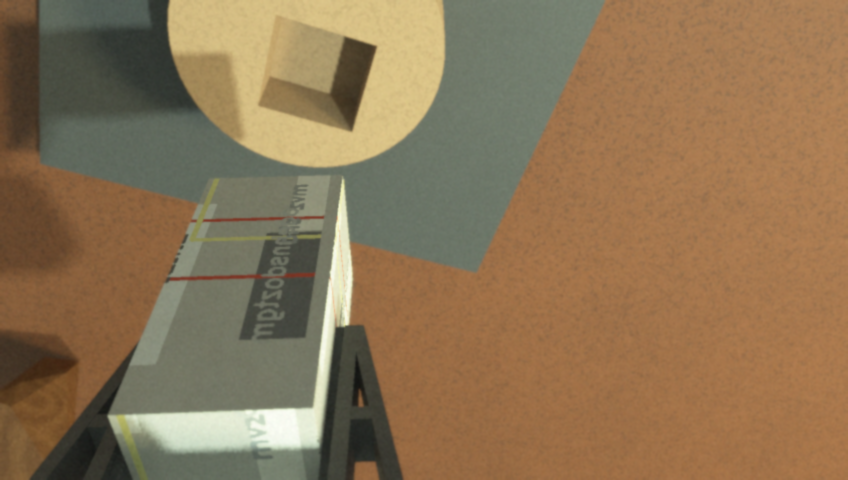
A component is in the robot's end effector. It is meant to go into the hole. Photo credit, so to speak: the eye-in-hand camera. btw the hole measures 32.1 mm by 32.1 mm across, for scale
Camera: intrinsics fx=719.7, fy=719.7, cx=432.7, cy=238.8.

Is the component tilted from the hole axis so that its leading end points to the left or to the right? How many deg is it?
Left, 1°

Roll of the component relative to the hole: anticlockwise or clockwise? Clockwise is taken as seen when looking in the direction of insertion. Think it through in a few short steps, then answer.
Across its leading end, its midline runs from [221, 233] to [347, 229]
Matched to the hole, that would run from [220, 216] to [346, 246]
So it's rolled about 19° anticlockwise
Answer: Anticlockwise

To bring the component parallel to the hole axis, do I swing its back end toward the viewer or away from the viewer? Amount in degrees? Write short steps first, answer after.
Leading end at [284, 231]
50 mm back along its center line: [247, 393]
If it were straight, that would be at [239, 401]
The difference has a component of 9.4 px toward the viewer
At about 3.73 px/mm, that's 9.4 / 3.73 = 2.5 mm
Its back end leans asin(2.5 / 50) = 3° that way, so its leading end points away from the viewer
Answer: Away, 3°
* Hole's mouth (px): [316, 76]
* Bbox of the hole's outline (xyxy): [257, 14, 377, 132]
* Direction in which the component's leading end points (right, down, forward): [-0.04, -0.57, 0.82]
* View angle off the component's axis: 35°
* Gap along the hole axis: 82.0 mm
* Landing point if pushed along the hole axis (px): [324, 79]
